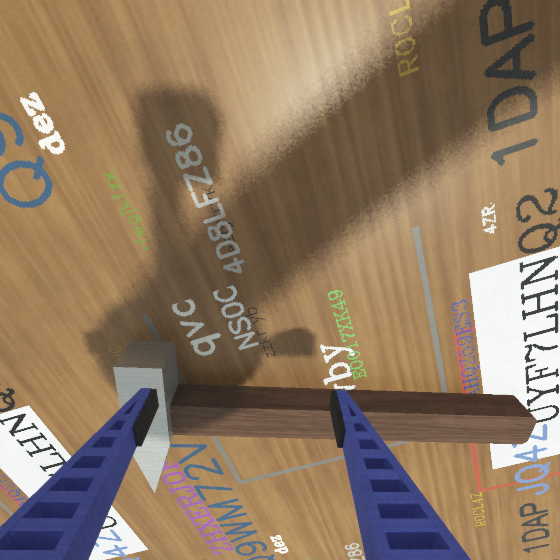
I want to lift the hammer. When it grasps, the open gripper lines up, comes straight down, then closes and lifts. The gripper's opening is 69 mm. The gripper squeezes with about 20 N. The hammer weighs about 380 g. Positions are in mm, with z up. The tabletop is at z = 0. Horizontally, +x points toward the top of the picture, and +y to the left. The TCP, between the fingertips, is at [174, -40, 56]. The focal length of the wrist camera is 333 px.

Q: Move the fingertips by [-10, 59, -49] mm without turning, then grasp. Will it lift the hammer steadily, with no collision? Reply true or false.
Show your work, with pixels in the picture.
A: Open fingertips: [82, 348] and [209, 349]
Their height above the table: 6 mm
Way in: clear.
The fingers overlap it by 18 mm from their tips.
Width at the pads: 23 mm
Once gripped, the pads press on it head-on.
Weight: about 380 g
Center of mass: [179, 408], 40 mm horizontally from the middle of where it's gripped
The pads can hold that.
Answer: true
